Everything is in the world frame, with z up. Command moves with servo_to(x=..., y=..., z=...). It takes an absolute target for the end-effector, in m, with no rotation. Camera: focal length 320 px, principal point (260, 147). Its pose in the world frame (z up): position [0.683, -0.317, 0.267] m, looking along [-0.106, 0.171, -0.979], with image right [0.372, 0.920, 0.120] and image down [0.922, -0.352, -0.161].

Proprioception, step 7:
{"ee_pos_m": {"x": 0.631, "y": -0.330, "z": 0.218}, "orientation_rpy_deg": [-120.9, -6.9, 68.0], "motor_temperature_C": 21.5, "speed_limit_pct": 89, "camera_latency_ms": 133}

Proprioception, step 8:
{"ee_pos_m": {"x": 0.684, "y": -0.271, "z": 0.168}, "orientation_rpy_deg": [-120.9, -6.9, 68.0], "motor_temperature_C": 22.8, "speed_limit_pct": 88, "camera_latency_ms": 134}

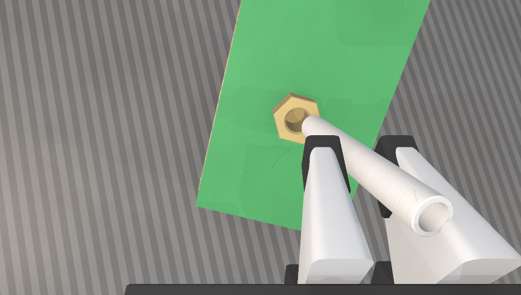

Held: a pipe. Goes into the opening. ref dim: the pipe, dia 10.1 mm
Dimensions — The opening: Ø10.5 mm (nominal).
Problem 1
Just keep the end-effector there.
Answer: servo_to(x=0.684, y=-0.271, z=0.168)

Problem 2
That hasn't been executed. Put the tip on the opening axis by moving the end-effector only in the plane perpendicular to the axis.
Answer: servo_to(x=0.681, y=-0.276, z=0.168)
